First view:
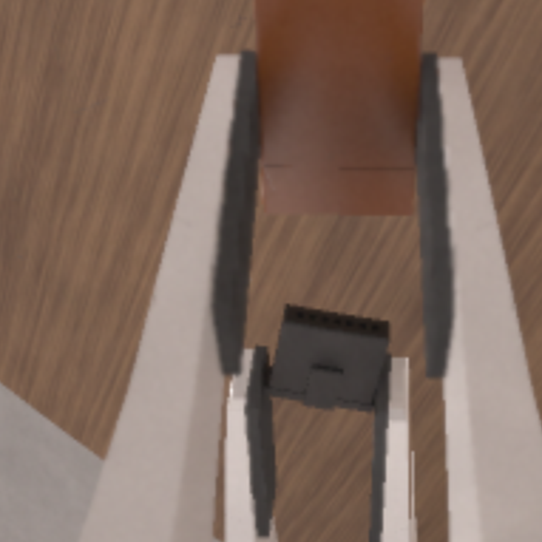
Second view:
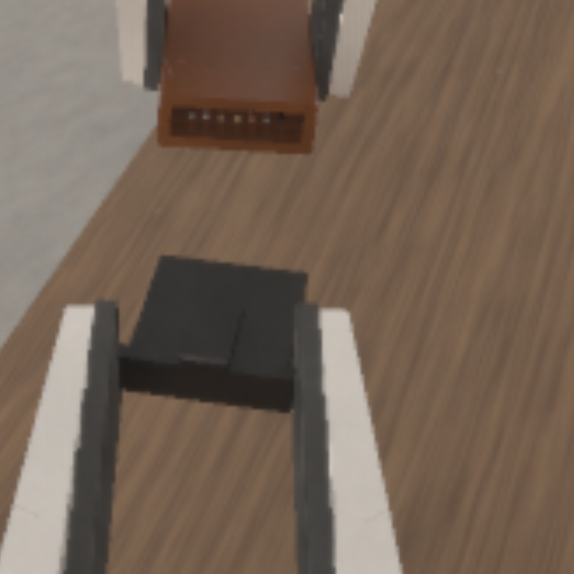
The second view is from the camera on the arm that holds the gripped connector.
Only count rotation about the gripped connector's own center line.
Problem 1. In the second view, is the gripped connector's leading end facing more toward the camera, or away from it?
away
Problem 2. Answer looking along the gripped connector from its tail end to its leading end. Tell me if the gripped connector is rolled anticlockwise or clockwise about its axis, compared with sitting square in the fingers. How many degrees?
0°
